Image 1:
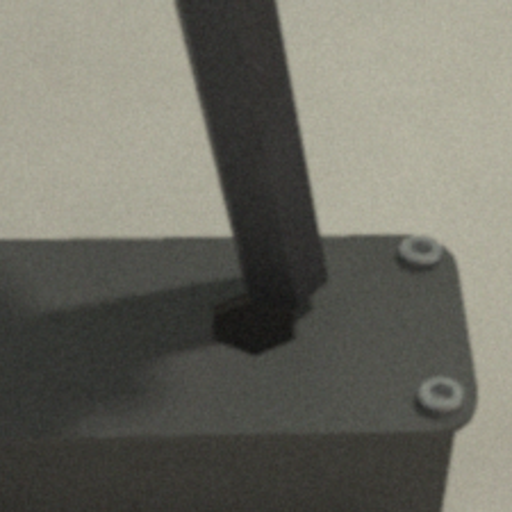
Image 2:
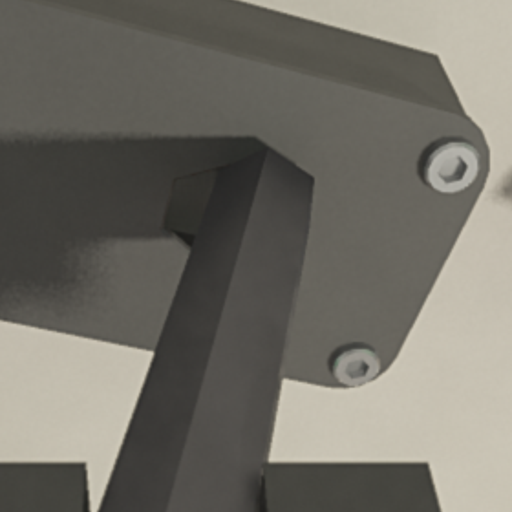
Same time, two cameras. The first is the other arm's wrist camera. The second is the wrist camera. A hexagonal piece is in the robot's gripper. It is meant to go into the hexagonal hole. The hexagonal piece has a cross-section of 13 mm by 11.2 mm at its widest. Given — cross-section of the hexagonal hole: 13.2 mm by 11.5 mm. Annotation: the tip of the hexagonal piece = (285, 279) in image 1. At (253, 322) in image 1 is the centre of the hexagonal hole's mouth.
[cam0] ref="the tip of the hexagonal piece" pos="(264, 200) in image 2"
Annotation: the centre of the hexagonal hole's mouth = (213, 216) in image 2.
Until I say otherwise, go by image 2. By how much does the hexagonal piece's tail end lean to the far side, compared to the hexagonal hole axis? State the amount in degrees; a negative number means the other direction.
-4.4
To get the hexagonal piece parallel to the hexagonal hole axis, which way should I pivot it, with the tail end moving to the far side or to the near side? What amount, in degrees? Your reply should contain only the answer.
4.4° to the far side
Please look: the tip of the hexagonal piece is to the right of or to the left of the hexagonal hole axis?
Right
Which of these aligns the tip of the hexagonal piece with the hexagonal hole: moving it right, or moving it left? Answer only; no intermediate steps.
Left
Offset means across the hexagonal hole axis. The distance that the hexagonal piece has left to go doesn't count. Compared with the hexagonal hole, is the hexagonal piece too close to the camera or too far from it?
Too close
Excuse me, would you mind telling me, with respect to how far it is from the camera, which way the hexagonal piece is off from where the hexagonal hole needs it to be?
Too near the camera
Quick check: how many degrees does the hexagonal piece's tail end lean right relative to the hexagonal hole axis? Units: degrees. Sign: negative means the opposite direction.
-9.9
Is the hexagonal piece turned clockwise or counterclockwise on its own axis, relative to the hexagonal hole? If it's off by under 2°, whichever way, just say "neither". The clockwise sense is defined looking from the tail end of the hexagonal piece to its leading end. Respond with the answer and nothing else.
Counterclockwise
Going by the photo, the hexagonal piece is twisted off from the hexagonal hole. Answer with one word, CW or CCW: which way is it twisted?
CCW
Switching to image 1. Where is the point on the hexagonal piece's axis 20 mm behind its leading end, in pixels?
(260, 163)
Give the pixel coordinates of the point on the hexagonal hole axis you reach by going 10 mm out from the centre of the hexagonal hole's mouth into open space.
(253, 267)
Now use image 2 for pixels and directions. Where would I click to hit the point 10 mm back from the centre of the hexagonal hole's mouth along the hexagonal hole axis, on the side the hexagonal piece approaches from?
(216, 259)
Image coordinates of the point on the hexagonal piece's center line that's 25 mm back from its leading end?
(236, 308)
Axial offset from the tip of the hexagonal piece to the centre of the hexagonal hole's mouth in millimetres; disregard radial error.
3.3 mm
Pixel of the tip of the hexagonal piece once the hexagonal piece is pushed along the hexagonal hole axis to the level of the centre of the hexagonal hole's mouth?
(263, 186)
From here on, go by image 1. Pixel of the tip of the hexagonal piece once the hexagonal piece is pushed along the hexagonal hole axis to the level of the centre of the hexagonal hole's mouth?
(285, 297)
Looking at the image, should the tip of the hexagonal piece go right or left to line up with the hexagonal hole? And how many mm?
4.5 mm left
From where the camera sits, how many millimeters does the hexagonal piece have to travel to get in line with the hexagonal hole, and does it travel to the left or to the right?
4.5 mm, to the left
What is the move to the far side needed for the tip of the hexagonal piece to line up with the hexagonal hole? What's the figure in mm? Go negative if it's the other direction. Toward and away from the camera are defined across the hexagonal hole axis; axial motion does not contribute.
-5.4
